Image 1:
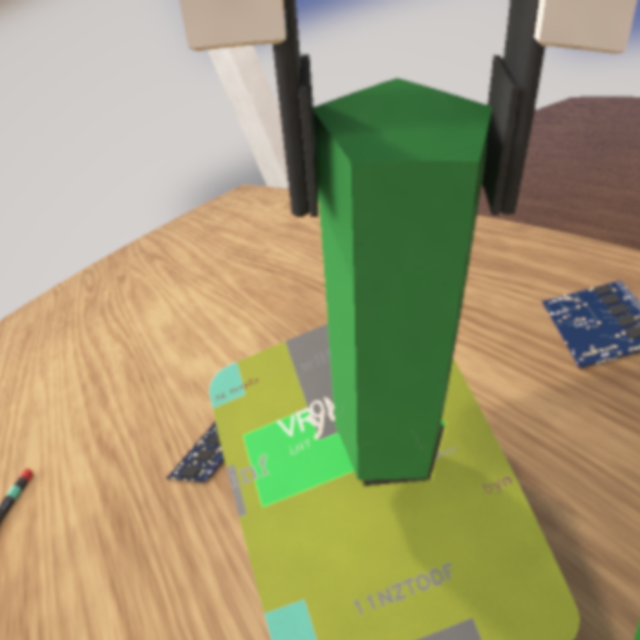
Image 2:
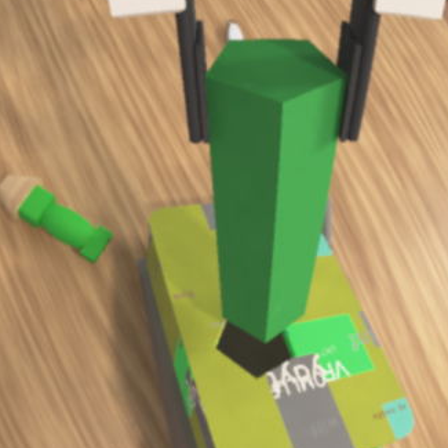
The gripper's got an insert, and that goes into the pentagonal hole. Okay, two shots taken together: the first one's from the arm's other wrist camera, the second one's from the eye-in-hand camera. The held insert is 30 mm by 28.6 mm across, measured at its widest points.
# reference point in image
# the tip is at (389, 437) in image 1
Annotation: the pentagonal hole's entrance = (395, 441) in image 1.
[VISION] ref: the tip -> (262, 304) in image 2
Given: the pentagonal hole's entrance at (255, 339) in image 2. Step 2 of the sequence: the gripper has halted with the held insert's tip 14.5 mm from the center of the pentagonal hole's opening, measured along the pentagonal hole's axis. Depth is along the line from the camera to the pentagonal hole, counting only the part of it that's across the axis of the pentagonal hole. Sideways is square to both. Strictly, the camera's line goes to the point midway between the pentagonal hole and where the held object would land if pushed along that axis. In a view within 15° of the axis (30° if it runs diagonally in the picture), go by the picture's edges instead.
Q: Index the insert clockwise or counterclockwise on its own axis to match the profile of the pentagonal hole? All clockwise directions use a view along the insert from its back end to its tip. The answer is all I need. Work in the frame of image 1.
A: Clockwise
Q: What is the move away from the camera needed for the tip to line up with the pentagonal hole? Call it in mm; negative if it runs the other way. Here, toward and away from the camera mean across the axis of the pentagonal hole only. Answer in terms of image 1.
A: 6.2
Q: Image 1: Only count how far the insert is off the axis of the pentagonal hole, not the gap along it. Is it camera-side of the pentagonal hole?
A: Yes.
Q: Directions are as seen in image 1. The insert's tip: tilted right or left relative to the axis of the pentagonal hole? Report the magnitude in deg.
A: Left, 12°
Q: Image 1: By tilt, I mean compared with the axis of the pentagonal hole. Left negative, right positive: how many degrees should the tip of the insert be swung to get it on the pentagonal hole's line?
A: 12°
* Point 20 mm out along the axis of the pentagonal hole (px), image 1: (383, 408)
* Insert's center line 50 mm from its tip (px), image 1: (397, 313)
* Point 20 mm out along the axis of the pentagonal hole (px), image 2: (268, 310)
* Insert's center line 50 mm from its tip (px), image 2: (268, 209)
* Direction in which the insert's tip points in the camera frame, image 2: [0.05, 0.52, 0.85]
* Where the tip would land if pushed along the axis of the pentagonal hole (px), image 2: (253, 325)
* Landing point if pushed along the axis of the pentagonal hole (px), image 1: (398, 460)
